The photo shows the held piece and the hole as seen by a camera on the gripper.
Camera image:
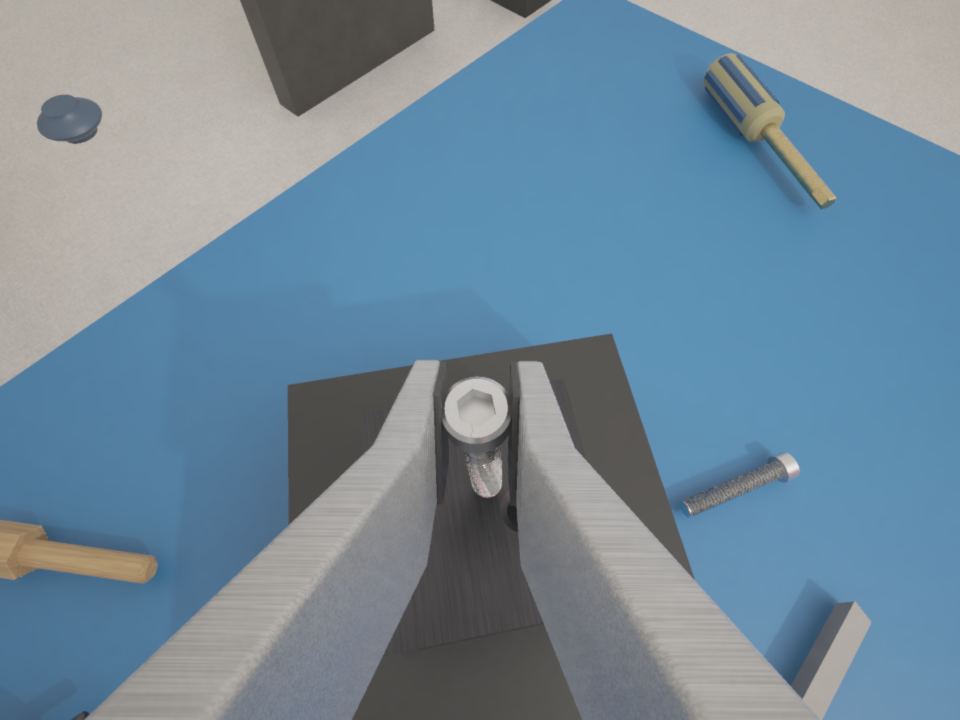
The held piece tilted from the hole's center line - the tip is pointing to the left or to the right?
Right
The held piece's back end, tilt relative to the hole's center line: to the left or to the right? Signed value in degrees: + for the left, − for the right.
2
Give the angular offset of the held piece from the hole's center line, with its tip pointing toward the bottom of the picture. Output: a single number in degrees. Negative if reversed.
-1
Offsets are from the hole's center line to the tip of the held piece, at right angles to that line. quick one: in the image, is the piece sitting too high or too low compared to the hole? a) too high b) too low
a
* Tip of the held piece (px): [487, 482]
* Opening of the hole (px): [523, 509]
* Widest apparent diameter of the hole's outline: 33 px
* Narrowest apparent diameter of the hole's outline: 32 px
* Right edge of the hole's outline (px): [539, 509]
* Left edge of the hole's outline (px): [507, 509]
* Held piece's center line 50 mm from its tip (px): [477, 416]
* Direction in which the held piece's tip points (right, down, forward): [0.03, 0.45, 0.89]
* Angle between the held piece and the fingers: 49°
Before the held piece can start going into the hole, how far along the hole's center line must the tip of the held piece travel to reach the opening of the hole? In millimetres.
Hard to tell when looking along the axis: about 0 to 11 mm. A look from the side would help.
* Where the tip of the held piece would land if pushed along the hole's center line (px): [487, 487]
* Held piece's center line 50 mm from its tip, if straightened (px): [487, 410]
